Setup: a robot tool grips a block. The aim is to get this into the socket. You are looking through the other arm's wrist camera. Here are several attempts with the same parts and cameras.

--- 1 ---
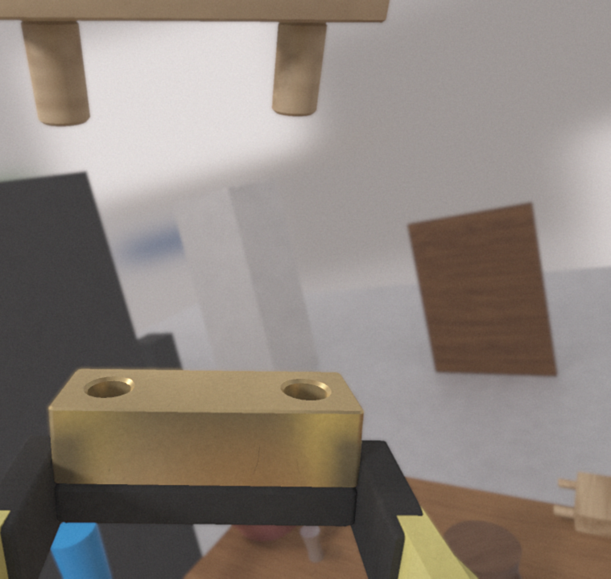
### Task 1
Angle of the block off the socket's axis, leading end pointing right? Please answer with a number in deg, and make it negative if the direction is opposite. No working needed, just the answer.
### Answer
0

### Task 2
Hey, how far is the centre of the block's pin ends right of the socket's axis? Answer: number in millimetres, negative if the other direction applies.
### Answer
-4

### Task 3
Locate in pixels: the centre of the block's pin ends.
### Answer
[185, 117]

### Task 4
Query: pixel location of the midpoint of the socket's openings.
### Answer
[207, 387]

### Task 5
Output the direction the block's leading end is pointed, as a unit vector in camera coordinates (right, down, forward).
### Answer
[-0.02, 0.84, 0.54]

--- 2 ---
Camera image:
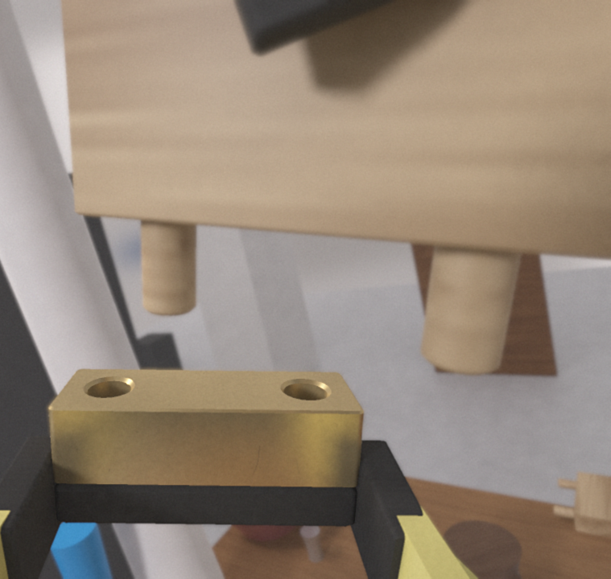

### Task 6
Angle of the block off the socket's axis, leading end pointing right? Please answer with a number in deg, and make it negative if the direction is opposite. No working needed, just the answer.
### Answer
0

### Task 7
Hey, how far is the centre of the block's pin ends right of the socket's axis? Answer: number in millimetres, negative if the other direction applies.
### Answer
13

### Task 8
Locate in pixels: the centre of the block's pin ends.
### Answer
[293, 331]

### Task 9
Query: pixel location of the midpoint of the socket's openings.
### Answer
[207, 387]

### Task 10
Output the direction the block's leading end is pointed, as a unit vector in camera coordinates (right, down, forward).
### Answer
[-0.01, 0.96, 0.26]
